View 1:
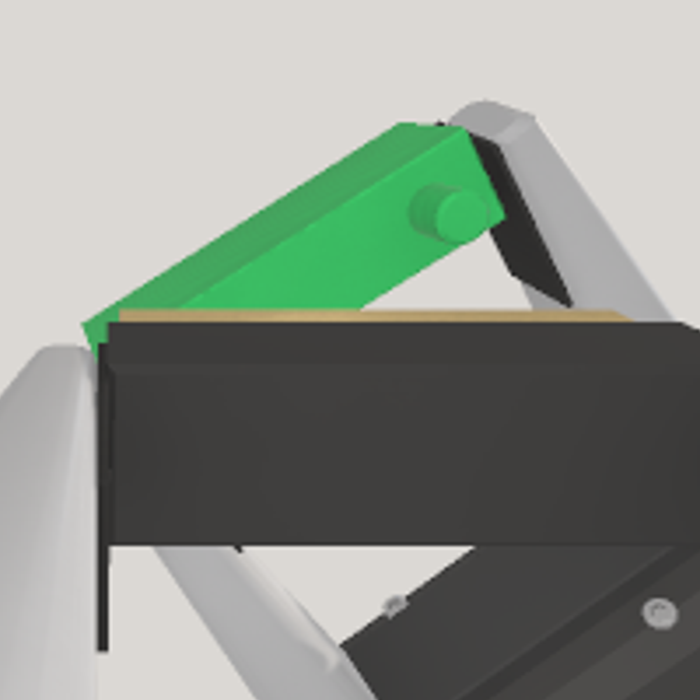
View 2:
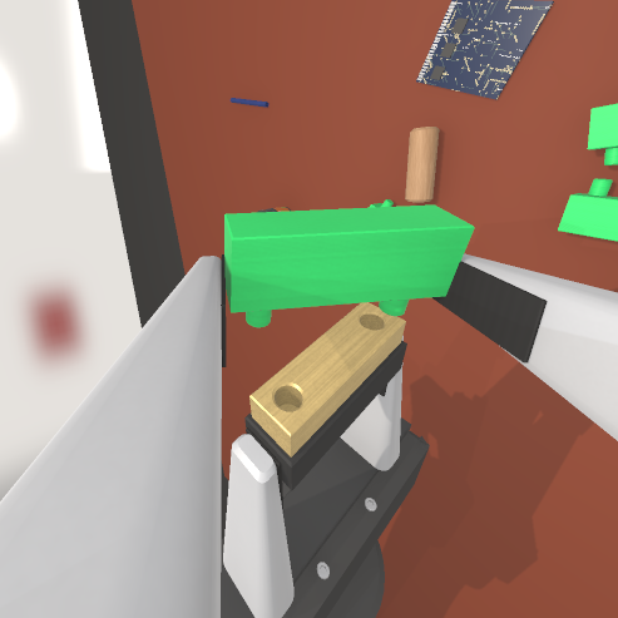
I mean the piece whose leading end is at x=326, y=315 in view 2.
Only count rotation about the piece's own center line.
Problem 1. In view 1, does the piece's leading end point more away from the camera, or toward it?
Toward
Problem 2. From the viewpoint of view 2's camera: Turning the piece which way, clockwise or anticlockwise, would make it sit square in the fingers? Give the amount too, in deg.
Clockwise, 6°
